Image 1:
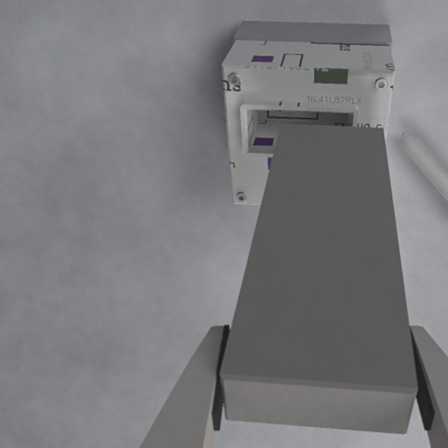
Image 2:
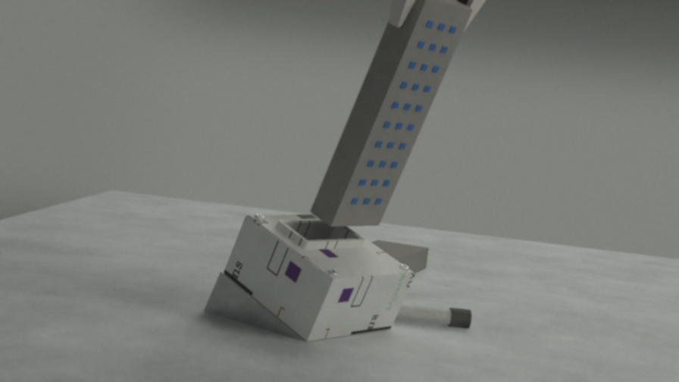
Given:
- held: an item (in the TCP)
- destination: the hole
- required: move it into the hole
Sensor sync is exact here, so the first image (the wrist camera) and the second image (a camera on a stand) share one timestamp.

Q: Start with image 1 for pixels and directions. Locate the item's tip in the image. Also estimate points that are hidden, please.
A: (330, 143)
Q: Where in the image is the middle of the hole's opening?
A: (298, 133)
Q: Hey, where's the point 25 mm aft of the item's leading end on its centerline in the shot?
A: (329, 170)
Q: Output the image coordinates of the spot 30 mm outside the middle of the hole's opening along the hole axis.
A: (292, 164)
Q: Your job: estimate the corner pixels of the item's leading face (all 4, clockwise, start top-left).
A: (282, 124), (380, 128), (377, 161), (283, 157)
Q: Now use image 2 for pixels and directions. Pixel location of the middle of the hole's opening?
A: (322, 229)
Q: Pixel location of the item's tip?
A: (344, 219)
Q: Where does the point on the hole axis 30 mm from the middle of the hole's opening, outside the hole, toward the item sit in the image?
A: (342, 183)
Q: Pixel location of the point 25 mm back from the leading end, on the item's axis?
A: (360, 181)
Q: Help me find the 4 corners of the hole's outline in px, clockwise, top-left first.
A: (283, 221), (336, 220), (360, 237), (307, 239)
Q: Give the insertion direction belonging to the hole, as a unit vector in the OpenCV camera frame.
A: [-0.37, 0.88, 0.29]
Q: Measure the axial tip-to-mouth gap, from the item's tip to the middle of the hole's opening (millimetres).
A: 7.0
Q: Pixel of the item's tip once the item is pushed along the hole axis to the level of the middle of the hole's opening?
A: (340, 230)
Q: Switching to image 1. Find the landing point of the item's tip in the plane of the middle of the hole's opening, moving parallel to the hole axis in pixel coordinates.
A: (331, 136)
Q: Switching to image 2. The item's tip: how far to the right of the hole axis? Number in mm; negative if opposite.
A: 9.5
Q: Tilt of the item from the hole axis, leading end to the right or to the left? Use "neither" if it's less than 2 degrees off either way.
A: neither
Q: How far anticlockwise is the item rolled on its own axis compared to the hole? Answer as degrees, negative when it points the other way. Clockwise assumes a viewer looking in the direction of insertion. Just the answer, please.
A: 0
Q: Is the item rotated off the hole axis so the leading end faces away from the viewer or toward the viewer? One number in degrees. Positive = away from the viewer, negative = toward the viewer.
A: 0
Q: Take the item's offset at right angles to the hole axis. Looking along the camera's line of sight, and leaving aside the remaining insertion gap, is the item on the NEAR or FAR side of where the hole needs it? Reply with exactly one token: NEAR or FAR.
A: FAR
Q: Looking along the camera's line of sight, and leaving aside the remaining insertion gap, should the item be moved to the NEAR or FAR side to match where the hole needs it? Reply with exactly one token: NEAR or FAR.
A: NEAR
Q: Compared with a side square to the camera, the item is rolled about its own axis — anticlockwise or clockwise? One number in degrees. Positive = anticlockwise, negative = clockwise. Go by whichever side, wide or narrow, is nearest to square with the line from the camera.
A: -35
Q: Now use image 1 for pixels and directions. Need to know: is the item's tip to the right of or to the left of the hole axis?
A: right
